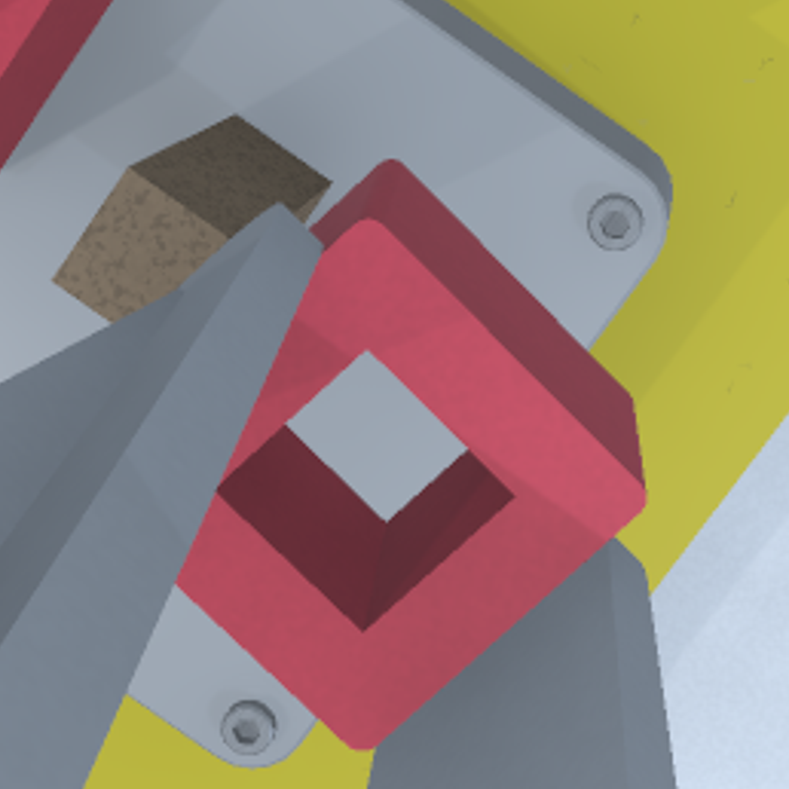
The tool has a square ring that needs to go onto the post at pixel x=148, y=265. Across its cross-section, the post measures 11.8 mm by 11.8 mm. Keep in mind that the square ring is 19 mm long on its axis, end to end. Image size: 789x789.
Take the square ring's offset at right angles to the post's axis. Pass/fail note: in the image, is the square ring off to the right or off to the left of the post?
Off to the right
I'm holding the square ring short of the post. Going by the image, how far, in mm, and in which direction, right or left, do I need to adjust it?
20 mm, left
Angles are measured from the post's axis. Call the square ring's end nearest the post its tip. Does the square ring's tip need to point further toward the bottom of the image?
Yes
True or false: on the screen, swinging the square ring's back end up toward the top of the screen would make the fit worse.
False
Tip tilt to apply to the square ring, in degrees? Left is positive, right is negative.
-5.8°
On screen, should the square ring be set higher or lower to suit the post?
higher
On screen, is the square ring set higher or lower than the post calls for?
lower
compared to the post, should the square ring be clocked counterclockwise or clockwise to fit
counterclockwise
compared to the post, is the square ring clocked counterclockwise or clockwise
clockwise
